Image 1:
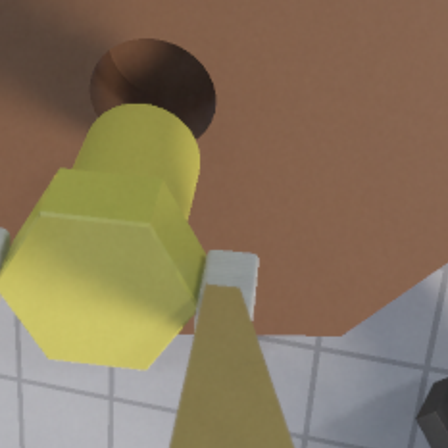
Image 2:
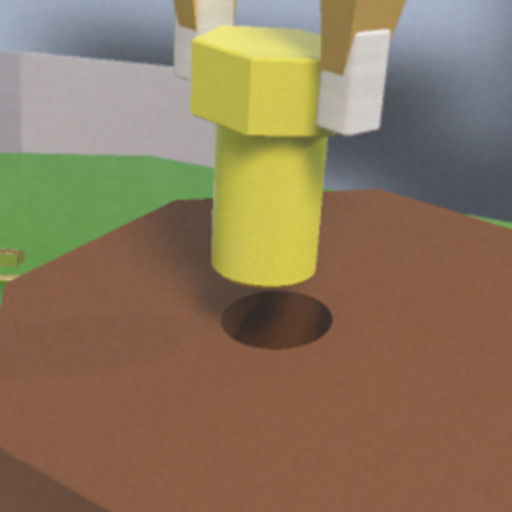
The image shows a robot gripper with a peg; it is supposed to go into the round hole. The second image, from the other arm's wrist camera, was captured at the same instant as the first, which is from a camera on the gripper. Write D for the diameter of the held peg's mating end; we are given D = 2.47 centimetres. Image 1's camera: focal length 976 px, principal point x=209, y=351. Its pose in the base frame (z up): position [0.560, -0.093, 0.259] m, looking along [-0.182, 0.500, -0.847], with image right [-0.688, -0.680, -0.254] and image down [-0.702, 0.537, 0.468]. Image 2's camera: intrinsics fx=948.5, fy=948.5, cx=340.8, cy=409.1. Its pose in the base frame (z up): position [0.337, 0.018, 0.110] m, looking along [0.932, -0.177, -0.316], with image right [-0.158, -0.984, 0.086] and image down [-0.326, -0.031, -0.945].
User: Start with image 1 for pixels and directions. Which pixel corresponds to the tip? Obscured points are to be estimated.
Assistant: x=143, y=155

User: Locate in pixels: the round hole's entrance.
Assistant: x=152, y=97

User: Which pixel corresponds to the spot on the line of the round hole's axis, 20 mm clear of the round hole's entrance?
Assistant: x=138, y=149

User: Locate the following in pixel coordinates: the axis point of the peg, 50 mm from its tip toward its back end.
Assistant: x=97, y=292

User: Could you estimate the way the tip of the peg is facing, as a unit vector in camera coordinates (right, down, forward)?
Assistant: [0.11, -0.63, 0.77]

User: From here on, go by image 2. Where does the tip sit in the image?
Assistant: x=263, y=269

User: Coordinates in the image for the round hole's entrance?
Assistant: x=276, y=318

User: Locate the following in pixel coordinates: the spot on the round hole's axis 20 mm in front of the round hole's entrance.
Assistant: x=274, y=246

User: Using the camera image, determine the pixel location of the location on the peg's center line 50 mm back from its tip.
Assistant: x=276, y=49

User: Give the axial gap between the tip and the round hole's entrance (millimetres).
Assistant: 16 mm

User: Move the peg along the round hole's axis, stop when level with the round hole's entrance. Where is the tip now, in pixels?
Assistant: x=265, y=325

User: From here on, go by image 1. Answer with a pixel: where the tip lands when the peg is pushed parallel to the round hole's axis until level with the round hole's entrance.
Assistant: x=154, y=114

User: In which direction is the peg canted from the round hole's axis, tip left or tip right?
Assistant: Right

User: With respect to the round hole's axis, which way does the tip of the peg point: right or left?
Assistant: Right

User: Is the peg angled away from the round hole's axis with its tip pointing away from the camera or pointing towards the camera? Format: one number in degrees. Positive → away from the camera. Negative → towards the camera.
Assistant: 6.8

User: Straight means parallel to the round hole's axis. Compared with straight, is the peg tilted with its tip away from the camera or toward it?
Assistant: It's tilted with its tip away from the camera.

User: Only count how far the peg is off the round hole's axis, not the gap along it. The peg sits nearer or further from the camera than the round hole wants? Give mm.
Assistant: Further, 4 mm.
